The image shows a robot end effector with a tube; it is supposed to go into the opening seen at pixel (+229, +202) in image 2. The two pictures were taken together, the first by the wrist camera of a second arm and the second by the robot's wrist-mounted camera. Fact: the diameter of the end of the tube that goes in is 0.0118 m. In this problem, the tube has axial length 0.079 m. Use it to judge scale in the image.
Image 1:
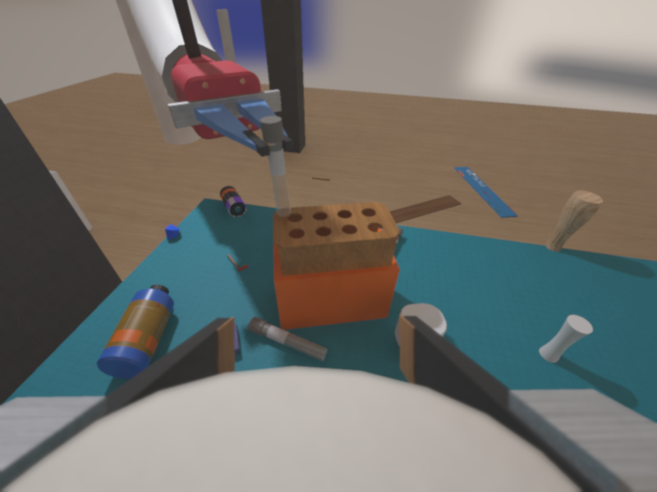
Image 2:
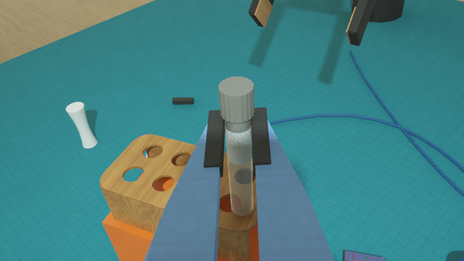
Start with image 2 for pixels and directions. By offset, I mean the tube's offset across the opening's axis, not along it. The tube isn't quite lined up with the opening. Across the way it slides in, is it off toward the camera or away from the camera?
toward
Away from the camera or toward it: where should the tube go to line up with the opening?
Away from it
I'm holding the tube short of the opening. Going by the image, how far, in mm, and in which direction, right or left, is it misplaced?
6.5 mm, right
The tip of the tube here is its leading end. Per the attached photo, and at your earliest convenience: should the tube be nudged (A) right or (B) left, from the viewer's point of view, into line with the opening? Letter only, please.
B
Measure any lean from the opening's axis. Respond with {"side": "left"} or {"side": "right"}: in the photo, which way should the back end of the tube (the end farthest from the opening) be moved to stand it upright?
{"side": "left"}
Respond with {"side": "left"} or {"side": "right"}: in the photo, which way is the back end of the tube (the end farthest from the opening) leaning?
{"side": "right"}
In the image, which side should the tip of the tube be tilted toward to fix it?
Right
